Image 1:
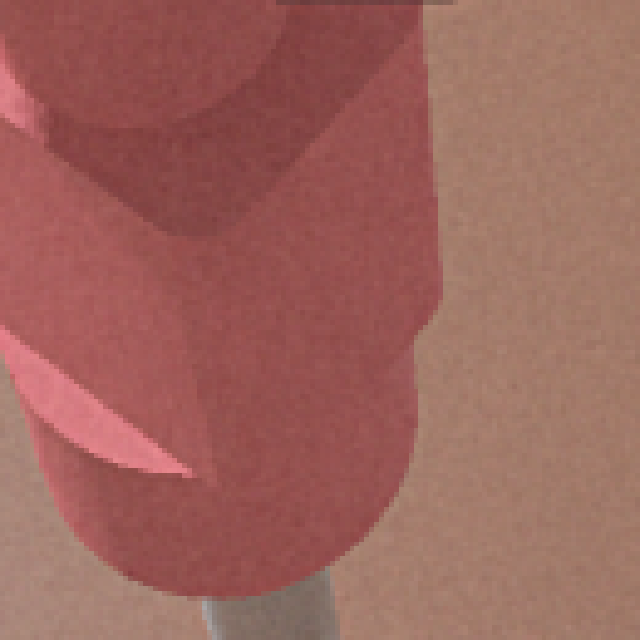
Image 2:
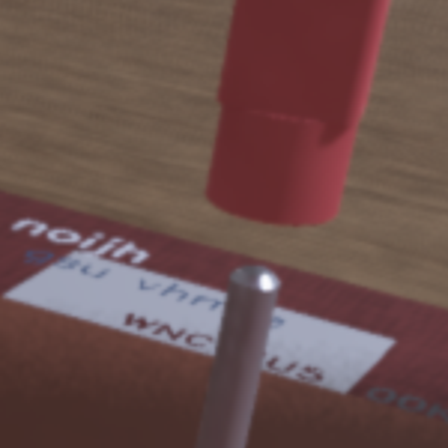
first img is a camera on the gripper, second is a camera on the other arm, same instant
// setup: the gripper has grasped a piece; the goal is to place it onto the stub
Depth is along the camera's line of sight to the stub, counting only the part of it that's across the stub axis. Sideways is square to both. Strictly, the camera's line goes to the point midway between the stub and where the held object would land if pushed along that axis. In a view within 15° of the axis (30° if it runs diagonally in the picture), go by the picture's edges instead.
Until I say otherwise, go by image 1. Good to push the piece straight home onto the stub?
Yes. It's lined up and straight, so slide it straight on.
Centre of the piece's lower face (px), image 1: (229, 417)
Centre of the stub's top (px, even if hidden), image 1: (247, 500)
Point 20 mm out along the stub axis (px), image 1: (203, 293)
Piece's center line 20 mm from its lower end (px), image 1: (180, 185)
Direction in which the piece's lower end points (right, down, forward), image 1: [0.01, 0.60, 0.80]
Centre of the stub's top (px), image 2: (256, 271)
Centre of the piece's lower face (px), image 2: (270, 204)
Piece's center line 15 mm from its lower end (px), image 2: (295, 82)
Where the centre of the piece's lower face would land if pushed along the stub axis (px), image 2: (256, 271)
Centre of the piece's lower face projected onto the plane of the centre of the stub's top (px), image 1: (247, 500)
